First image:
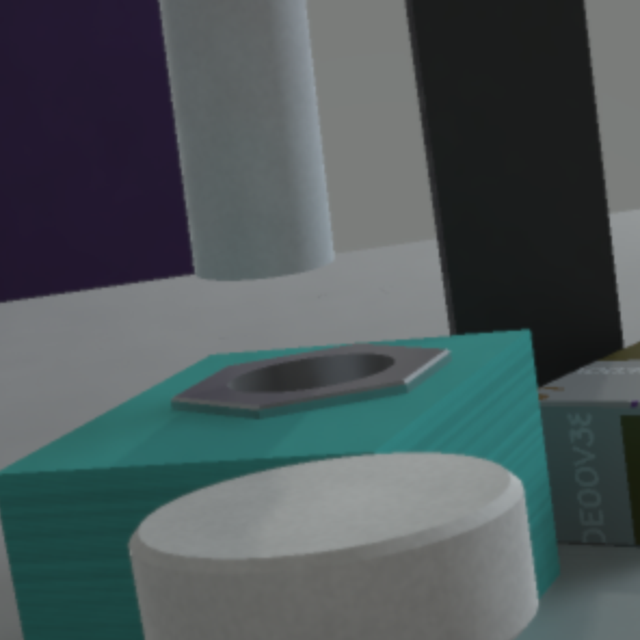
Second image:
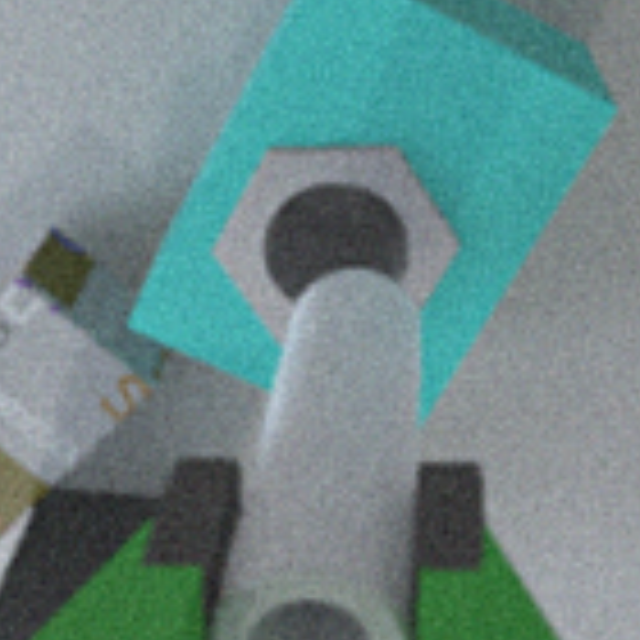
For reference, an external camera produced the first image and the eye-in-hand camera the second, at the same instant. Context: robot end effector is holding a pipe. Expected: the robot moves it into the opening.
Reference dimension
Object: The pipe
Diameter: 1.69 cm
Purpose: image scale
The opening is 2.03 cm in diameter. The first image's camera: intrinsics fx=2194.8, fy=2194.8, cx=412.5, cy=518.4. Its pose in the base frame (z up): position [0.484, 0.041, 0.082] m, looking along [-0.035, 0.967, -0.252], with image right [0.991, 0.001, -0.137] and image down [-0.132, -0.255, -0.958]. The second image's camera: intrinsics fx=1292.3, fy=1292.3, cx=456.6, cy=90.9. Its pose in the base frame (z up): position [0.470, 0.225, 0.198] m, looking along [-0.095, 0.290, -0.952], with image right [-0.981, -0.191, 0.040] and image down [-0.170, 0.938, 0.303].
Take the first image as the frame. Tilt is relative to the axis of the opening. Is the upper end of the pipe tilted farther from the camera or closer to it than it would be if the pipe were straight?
closer
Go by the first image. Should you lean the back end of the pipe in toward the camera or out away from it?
away
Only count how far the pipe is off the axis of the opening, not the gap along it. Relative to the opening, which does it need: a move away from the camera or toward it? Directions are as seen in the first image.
toward
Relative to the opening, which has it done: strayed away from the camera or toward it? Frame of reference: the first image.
away
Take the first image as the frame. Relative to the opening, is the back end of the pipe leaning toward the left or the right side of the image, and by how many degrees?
Toward the right side, 2 degrees
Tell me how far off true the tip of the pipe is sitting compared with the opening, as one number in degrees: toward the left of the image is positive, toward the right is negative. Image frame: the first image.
2°
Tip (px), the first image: (264, 265)
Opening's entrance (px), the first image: (311, 372)
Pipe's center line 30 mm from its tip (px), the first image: (233, 12)
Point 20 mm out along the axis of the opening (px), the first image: (286, 206)
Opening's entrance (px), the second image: (336, 250)
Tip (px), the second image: (356, 330)
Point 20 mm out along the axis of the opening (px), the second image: (328, 318)
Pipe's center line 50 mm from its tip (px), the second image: (322, 564)
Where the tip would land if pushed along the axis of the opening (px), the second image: (359, 286)
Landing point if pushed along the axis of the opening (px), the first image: (280, 369)
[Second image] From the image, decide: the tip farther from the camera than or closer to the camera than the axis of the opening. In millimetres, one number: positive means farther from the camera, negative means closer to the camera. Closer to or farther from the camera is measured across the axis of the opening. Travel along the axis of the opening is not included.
5
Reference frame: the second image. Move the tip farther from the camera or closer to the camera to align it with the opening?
Closer
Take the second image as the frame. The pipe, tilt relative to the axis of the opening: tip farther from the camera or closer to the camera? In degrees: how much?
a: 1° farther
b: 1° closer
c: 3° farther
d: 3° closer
c
